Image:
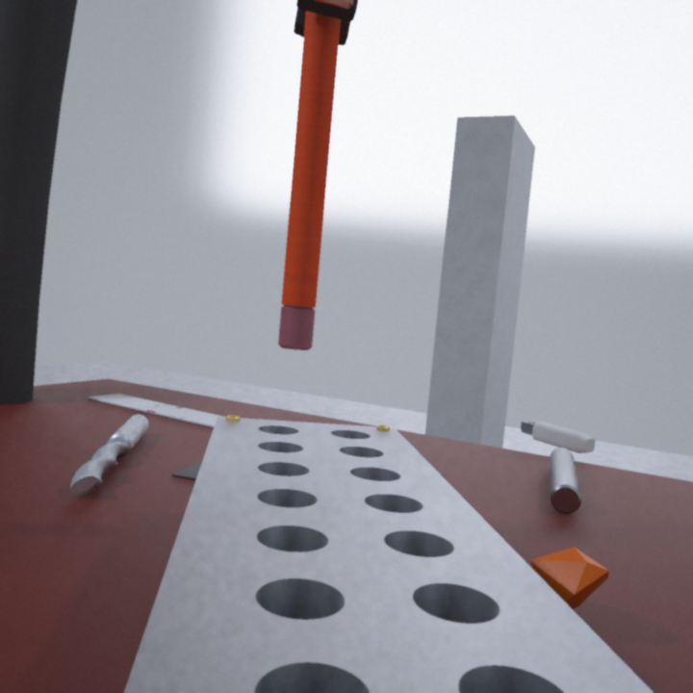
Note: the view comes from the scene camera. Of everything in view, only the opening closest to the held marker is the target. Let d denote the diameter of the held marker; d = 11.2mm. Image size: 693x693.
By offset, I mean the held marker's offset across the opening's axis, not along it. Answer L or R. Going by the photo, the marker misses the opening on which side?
R
